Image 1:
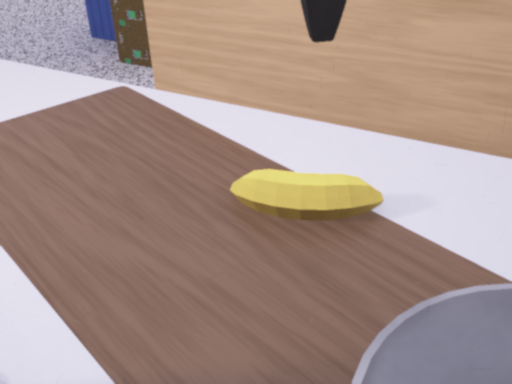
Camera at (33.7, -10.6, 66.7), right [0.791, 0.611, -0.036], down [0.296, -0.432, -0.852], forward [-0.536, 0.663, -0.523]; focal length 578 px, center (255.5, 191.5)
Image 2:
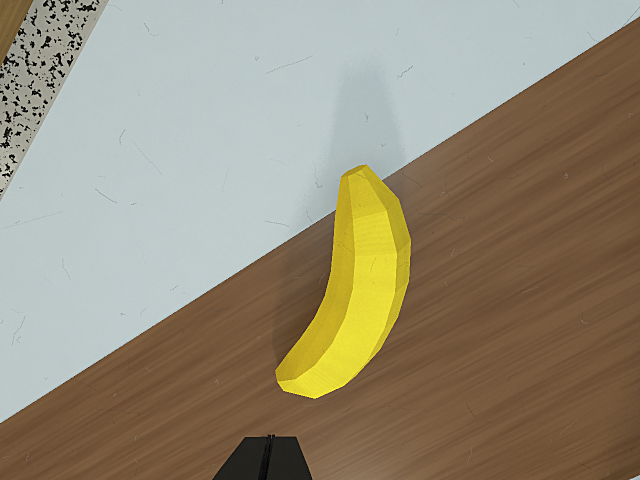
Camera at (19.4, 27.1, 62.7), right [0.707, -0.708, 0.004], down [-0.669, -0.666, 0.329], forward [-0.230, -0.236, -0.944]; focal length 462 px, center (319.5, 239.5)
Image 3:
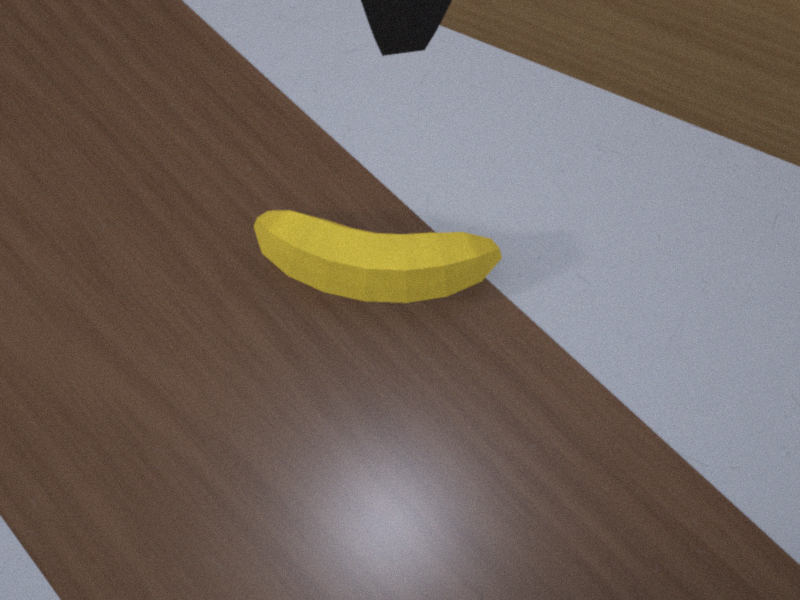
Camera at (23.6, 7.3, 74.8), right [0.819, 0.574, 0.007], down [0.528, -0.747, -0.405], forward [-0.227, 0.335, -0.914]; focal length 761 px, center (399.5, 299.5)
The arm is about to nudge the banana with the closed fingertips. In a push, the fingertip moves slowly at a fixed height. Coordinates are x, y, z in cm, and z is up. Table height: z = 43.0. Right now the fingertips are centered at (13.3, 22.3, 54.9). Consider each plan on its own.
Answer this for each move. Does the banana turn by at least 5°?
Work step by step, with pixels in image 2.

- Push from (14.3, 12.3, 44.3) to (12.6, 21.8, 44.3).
Center of mass: (351, 302)
Path: (461, 392) to (294, 286)
Looking along the push, its line passes 0.8 cm left of the center of mass.
Pushing on the left turns it clockwise.
Answer: Yes

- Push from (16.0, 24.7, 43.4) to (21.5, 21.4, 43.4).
Center of mass: (351, 302)
Path: (300, 182) to (451, 143)
Looking along the push, its line passes 5.6 cm left of the center of mass.
Pushing on the left turns it clockwise.
Answer: Yes
